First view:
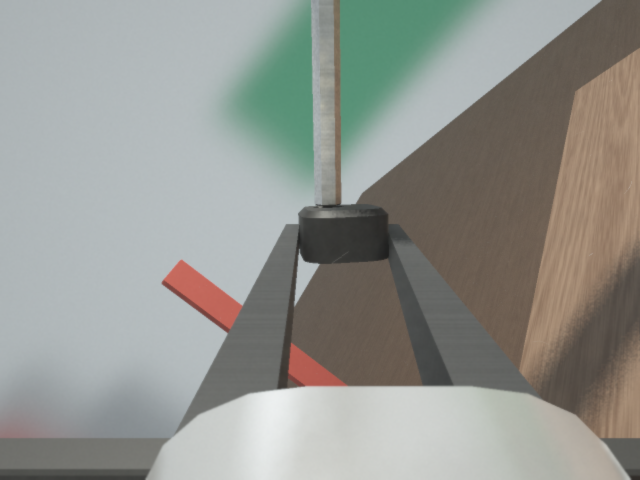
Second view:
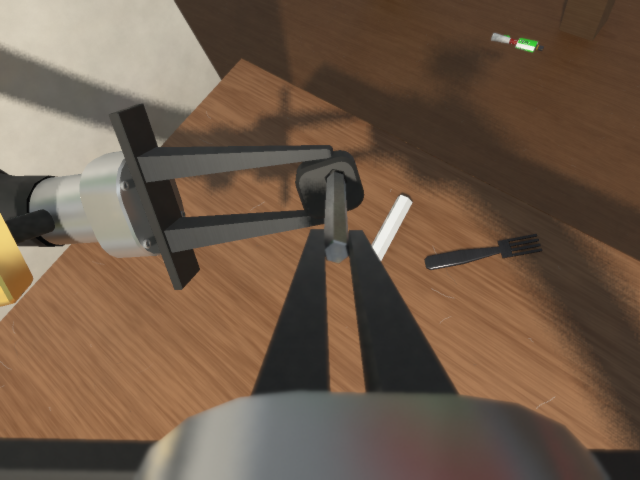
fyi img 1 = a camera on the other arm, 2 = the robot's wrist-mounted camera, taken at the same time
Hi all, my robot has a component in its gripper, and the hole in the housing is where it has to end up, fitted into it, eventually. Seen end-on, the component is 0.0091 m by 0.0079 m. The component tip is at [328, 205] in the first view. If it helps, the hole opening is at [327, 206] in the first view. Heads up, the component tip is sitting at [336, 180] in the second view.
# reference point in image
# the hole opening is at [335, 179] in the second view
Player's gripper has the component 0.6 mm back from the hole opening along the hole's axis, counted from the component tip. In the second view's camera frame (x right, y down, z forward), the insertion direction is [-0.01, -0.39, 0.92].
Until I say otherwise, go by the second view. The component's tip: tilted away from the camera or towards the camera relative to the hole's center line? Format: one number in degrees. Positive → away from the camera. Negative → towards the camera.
-1.1
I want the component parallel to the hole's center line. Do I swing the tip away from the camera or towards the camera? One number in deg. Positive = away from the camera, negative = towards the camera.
1.1
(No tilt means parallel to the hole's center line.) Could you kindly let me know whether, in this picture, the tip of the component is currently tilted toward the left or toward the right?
The tip is tilted toward the right.
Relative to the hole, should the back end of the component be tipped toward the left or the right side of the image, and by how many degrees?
Toward the right side, 2.3 degrees
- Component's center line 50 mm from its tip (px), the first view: [326, 50]
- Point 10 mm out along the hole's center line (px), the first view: [326, 177]
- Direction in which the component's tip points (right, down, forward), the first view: [0.02, 0.98, 0.18]
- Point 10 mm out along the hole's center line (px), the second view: [336, 185]
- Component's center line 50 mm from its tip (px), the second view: [336, 219]
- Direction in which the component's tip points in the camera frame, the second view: [0.03, -0.42, 0.91]
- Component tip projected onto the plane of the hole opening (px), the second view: [336, 180]
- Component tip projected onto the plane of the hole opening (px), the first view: [328, 206]
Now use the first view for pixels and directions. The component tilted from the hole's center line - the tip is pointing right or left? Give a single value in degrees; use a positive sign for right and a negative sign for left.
-1.0
